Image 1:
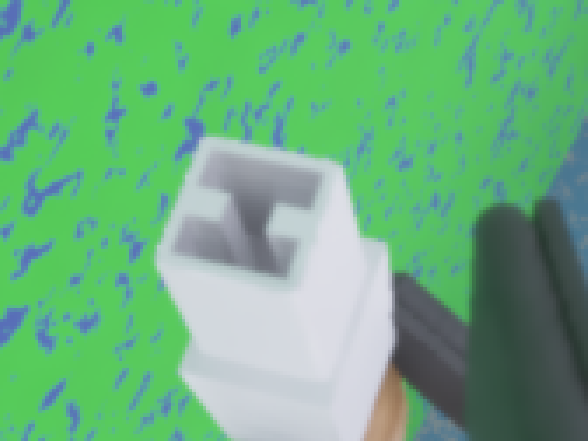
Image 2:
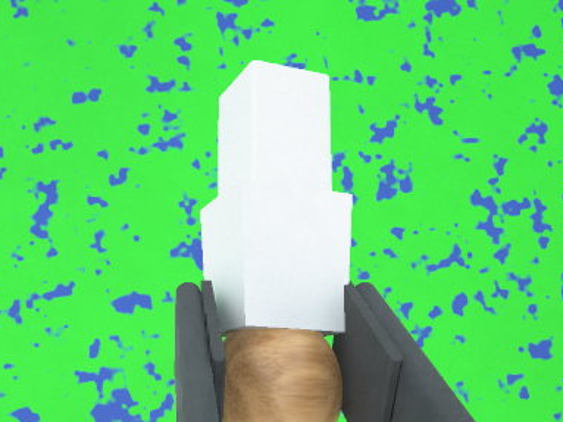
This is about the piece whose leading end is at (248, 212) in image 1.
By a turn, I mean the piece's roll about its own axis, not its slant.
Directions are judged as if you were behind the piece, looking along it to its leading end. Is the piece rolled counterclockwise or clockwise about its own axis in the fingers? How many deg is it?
Clockwise, 18°
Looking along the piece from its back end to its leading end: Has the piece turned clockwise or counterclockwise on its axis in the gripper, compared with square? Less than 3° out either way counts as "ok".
Clockwise
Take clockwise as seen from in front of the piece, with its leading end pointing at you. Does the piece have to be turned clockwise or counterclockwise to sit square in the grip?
Clockwise
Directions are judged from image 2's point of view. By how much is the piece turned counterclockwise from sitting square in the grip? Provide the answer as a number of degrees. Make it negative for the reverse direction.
-18
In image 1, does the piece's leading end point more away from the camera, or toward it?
Toward
